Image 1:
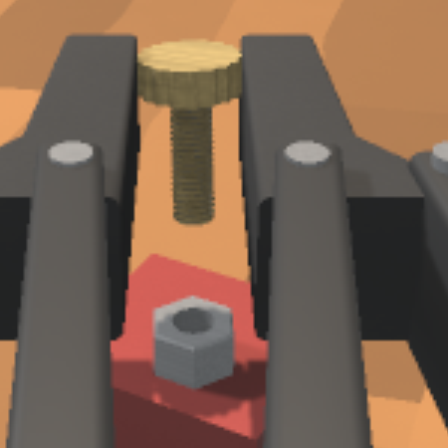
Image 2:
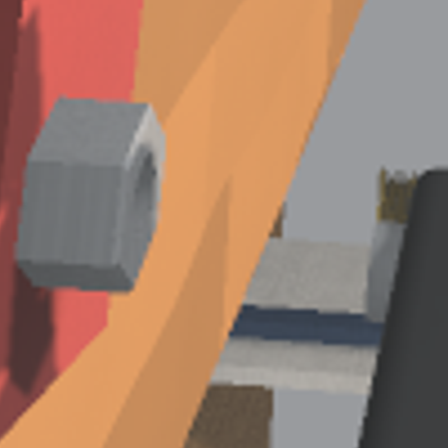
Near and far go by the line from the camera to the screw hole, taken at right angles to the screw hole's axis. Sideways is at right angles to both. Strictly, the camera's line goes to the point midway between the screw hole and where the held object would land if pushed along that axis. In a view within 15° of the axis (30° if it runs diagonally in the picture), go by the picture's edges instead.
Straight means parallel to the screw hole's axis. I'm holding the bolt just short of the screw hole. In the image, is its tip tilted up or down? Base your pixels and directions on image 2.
Down
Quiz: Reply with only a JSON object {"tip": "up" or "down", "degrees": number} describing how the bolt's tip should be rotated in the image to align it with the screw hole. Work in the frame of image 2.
{"tip": "up", "degrees": 4.9}
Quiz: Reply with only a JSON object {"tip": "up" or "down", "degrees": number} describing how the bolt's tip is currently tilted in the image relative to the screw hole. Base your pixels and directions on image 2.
{"tip": "down", "degrees": 4.9}
